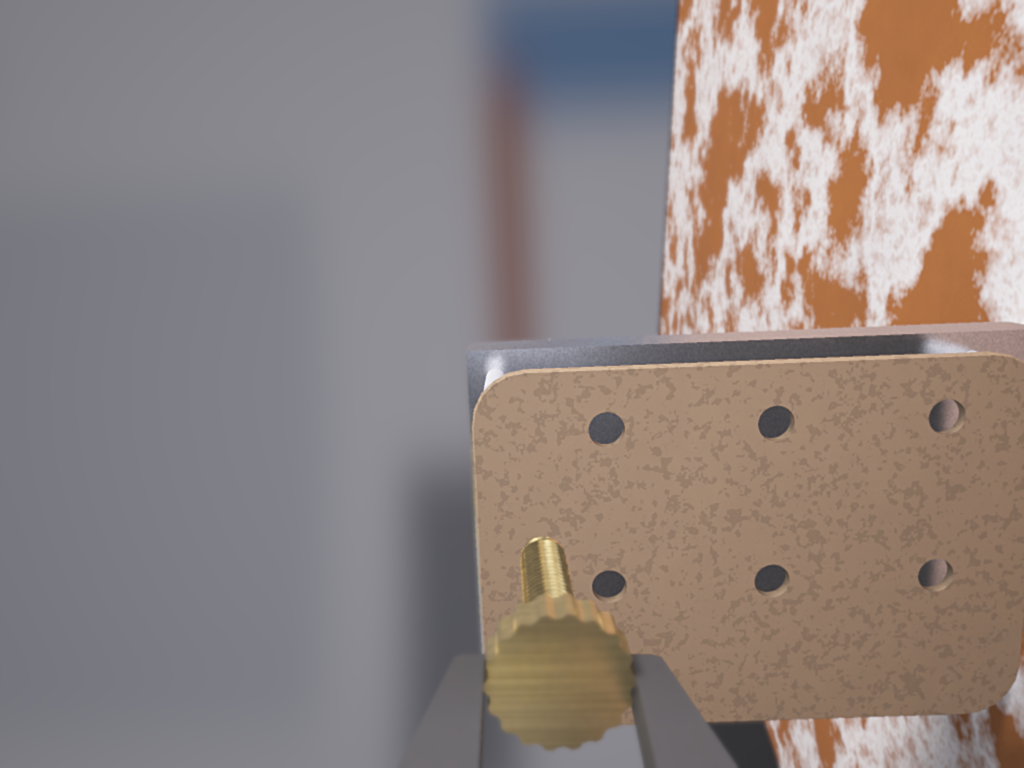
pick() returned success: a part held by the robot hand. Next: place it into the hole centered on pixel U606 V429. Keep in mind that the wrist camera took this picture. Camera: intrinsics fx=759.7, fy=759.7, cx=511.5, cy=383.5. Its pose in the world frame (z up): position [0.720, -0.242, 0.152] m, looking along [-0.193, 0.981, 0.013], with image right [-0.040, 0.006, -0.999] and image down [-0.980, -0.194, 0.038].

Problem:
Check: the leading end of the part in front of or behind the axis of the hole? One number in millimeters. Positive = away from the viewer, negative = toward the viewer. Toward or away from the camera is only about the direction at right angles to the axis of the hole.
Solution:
+4

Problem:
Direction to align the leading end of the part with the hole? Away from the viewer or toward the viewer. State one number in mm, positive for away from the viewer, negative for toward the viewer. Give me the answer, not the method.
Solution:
-4

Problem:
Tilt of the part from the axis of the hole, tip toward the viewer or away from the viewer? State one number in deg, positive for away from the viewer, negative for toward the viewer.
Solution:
-1

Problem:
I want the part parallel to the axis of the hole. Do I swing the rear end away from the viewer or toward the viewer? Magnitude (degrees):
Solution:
1 degree toward

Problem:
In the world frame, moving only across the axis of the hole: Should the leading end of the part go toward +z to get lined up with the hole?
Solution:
no

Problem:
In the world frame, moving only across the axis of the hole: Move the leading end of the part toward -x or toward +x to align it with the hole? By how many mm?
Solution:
8 mm +x

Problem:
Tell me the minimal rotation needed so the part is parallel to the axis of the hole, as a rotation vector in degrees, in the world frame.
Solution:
[-1, 0, 1]

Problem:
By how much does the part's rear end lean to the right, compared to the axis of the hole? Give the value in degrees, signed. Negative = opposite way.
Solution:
+1

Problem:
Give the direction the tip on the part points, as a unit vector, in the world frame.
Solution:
[0.02, 1.00, 0.02]

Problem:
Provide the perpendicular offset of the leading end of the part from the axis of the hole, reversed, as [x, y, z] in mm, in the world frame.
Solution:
[7.9, 0.0, -17.5]

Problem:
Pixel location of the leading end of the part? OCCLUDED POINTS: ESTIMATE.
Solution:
[542, 556]

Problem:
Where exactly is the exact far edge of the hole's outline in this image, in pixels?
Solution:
[610, 446]

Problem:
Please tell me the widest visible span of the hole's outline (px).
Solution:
37

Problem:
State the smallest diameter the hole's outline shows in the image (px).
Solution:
35

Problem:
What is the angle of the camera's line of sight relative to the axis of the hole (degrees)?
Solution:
16

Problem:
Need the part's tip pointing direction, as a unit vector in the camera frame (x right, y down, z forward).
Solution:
[-0.02, -0.21, 0.98]

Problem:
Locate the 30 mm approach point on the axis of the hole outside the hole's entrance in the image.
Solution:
[624, 467]

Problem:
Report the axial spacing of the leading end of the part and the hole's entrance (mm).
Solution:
54

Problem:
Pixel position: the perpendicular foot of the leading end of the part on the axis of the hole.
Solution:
[643, 510]

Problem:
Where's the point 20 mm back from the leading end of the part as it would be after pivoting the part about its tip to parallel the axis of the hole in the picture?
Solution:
[547, 613]

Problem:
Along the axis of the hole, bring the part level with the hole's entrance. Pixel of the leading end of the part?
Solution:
[535, 463]
